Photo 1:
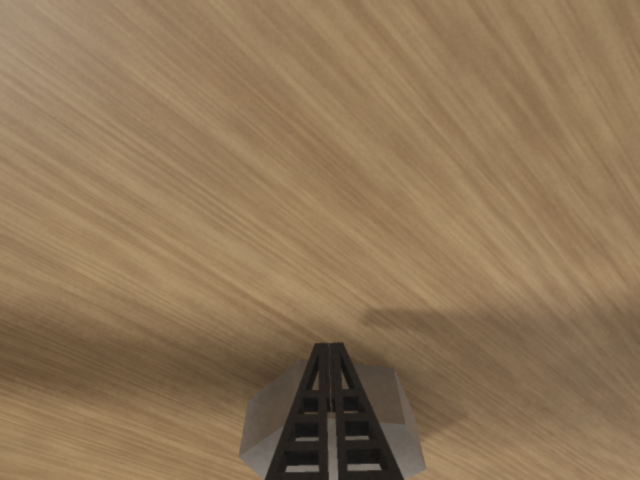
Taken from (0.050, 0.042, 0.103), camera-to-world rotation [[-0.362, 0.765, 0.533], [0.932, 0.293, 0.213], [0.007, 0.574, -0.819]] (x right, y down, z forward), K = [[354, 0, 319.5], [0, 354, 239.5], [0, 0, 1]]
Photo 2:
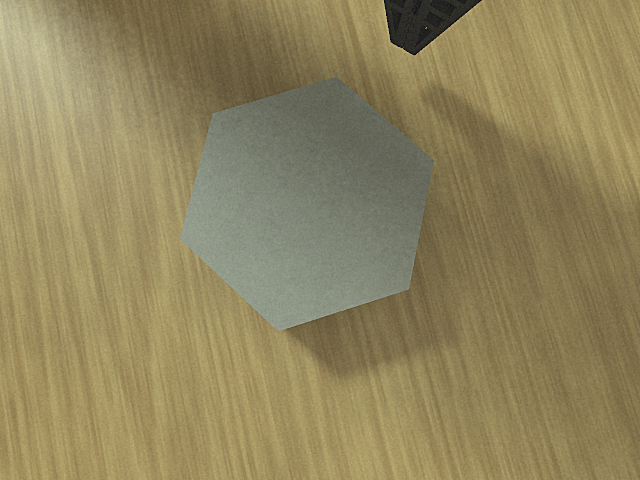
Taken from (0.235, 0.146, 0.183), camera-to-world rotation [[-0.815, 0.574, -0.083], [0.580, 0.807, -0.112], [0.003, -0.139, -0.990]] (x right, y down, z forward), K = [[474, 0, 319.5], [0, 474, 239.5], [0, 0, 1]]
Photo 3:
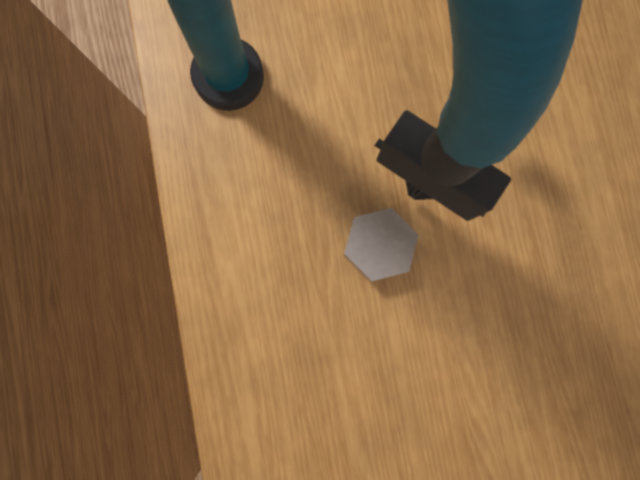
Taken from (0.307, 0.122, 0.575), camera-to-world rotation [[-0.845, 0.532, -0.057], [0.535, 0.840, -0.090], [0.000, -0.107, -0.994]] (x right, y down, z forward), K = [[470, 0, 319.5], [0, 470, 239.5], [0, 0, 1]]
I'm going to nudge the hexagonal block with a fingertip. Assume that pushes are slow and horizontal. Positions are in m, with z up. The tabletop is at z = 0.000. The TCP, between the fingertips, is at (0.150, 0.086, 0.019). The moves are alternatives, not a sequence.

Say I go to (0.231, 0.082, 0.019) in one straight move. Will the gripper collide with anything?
Yes

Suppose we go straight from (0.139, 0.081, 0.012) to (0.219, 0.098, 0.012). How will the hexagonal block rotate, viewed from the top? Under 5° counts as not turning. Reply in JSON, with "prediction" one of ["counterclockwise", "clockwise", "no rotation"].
{"prediction": "counterclockwise"}

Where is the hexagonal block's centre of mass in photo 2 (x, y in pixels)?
(309, 207)

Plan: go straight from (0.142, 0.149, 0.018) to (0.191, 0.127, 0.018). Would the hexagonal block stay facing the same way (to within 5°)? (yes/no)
yes

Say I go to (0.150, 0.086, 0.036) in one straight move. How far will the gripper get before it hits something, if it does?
All the way

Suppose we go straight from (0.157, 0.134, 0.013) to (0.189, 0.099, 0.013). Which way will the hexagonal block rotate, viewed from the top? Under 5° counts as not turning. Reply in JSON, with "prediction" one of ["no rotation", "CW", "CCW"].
{"prediction": "CCW"}

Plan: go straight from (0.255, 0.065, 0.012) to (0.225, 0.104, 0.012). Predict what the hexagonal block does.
It slides along with almost no turn.

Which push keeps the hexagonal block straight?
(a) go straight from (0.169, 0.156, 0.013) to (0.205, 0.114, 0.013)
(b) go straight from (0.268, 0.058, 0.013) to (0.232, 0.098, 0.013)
(b)

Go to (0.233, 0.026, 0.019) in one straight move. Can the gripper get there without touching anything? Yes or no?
Yes

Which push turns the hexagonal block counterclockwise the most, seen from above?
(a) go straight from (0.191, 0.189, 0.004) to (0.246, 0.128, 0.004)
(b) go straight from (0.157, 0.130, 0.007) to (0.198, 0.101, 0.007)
(b)

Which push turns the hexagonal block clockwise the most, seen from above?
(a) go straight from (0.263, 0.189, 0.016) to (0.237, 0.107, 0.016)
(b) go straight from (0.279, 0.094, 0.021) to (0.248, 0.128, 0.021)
(a)
